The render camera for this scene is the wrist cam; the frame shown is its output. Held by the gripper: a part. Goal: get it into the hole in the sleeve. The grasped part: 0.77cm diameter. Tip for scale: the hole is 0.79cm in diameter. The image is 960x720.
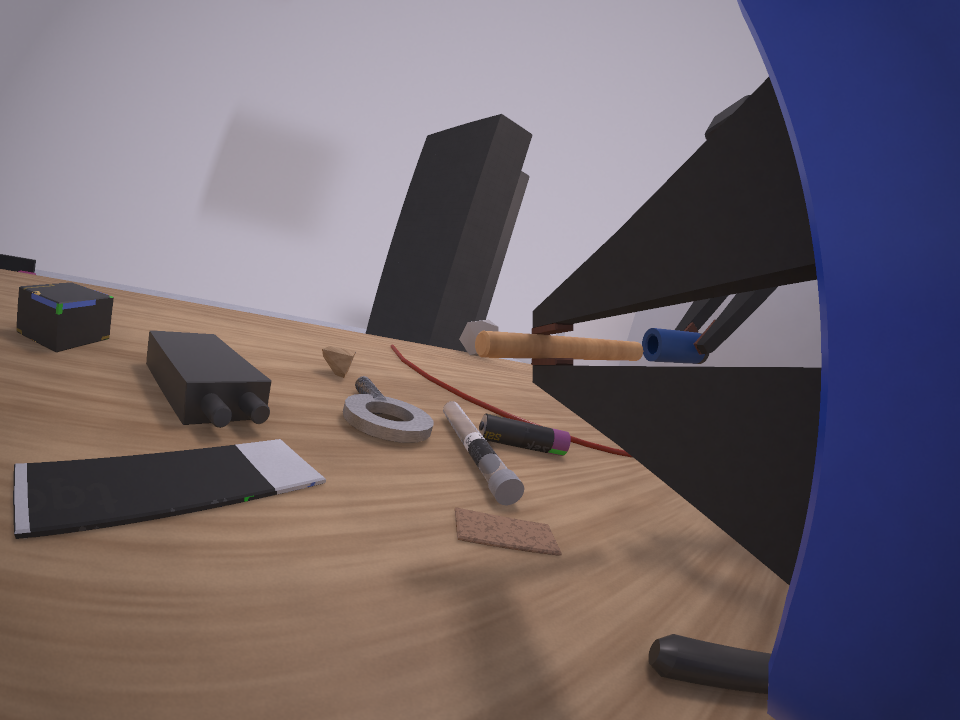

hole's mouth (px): (651, 344)
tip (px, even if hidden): (636, 351)
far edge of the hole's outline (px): (646, 344)
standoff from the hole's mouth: 0.98 cm
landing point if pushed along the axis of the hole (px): (655, 352)
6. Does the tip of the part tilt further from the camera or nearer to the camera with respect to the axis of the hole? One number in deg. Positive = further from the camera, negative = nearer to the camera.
18.9
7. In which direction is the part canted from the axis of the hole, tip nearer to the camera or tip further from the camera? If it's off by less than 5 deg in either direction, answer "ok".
further
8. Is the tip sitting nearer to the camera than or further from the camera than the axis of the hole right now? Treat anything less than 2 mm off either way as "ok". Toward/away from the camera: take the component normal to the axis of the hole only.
nearer
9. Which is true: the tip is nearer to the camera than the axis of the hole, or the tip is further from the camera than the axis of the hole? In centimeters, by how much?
0.28 cm nearer
